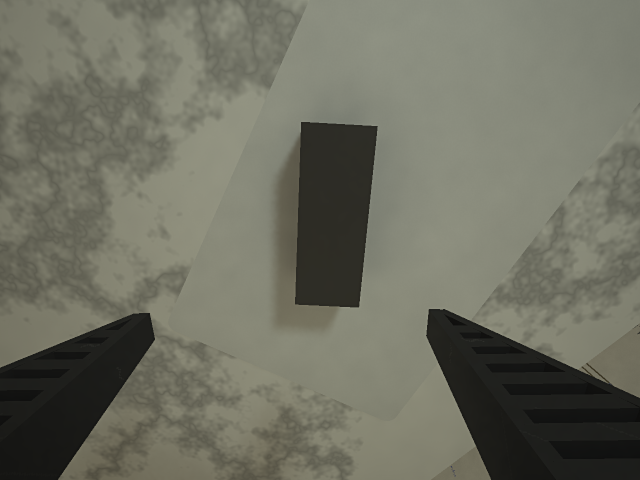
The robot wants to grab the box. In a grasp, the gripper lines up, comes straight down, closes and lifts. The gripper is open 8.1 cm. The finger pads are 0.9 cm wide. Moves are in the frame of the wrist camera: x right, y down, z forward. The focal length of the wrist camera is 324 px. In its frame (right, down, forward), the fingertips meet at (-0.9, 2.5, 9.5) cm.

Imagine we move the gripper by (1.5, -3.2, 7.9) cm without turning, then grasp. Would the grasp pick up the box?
No
